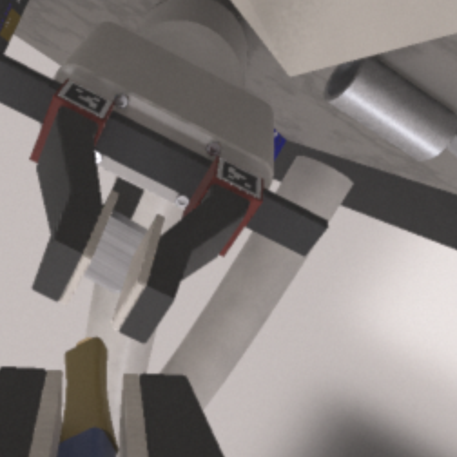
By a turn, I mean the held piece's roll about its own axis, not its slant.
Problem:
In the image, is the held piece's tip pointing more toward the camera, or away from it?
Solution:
away

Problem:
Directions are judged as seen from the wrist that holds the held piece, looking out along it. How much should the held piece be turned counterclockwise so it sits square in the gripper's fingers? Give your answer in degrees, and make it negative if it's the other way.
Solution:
-30.6

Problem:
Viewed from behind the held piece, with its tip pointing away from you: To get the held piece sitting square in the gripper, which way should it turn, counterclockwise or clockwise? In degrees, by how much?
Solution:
clockwise, 30.6°
